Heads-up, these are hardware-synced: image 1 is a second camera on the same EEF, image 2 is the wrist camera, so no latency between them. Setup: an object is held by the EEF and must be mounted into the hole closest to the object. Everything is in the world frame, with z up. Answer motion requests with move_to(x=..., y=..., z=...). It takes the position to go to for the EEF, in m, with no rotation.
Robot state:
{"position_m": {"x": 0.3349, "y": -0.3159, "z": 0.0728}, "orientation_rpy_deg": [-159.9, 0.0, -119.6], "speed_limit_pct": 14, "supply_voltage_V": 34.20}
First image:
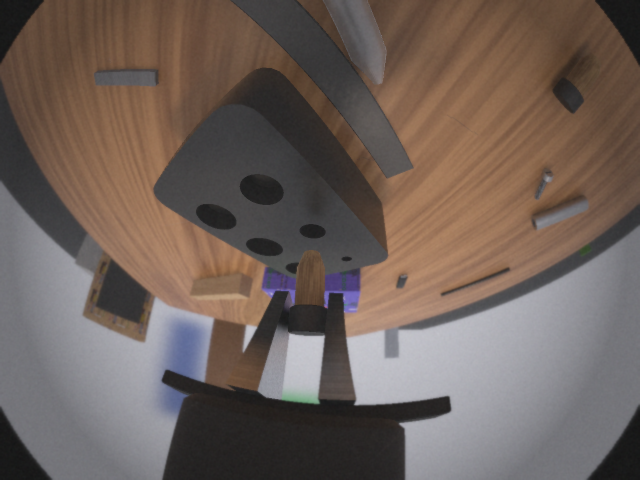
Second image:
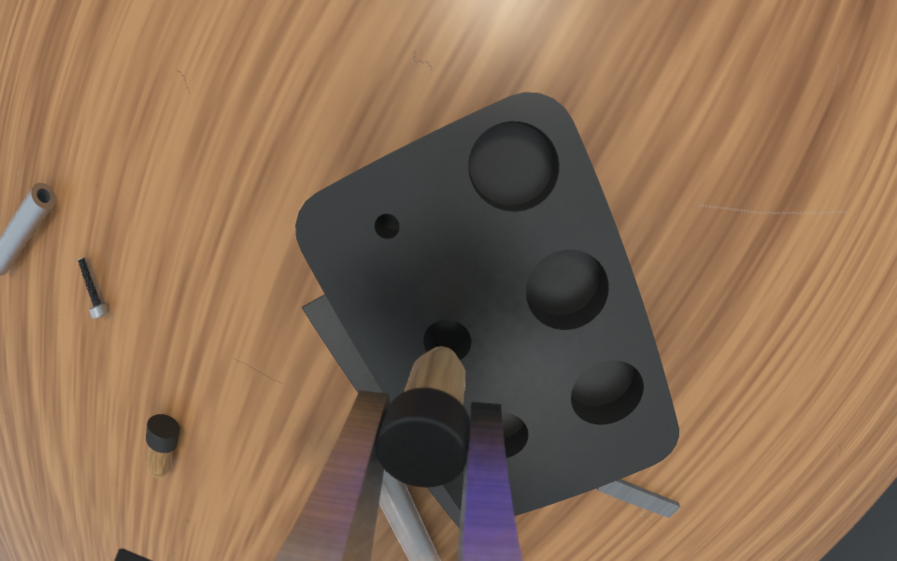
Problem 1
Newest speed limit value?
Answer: 14%
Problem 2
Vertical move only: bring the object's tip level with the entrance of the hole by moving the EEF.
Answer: move_to(x=0.3349, y=-0.3159, z=0.0606)
